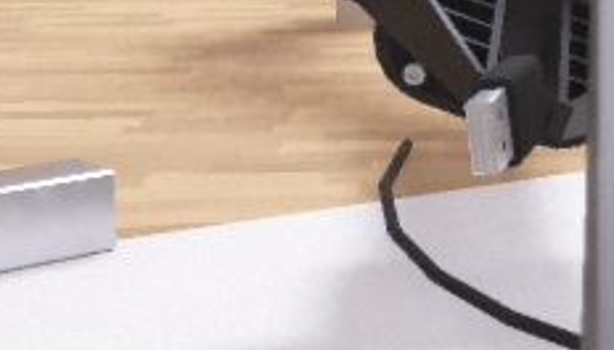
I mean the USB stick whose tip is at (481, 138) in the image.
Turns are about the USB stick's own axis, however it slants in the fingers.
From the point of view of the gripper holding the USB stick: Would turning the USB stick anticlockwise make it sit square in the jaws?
yes
